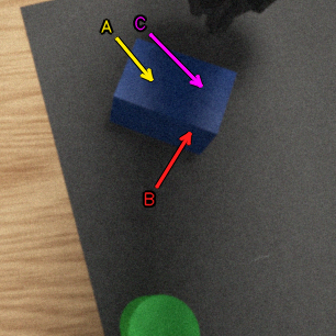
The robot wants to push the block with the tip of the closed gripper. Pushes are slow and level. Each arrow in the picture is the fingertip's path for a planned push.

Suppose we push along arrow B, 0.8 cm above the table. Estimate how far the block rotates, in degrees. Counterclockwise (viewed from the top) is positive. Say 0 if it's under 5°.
26
